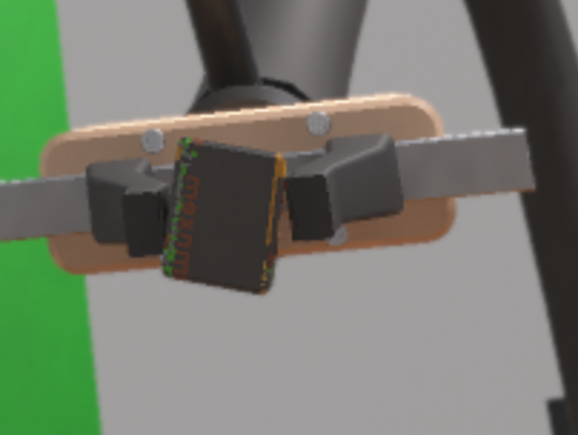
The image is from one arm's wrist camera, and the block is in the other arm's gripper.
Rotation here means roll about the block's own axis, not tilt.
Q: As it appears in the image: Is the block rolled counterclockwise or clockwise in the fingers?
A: Clockwise

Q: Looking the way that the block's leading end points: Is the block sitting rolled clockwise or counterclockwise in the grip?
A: Counterclockwise

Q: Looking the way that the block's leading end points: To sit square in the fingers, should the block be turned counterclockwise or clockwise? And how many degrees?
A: 15° clockwise

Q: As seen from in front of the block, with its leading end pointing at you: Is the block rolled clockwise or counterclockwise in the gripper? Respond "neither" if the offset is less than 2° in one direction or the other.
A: Clockwise
